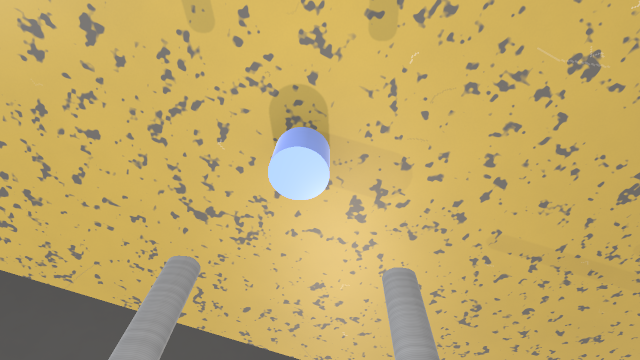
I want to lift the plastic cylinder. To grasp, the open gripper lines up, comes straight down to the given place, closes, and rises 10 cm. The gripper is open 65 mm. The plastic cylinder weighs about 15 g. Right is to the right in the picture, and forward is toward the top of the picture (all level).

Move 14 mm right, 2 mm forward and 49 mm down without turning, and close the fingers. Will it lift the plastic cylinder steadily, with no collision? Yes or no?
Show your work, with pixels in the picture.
Open fingertips: (264, 187) and (397, 194)
Their height above the table: 27 mm
Way in: clear.
Between the pads: nothing. They close 2 mm short of it.
Answer: No

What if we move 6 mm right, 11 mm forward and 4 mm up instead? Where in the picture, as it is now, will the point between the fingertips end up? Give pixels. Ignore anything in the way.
(306, 255)

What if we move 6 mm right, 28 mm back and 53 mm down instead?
(315, 234)

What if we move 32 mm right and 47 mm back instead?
(369, 349)

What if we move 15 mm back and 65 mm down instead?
(305, 200)
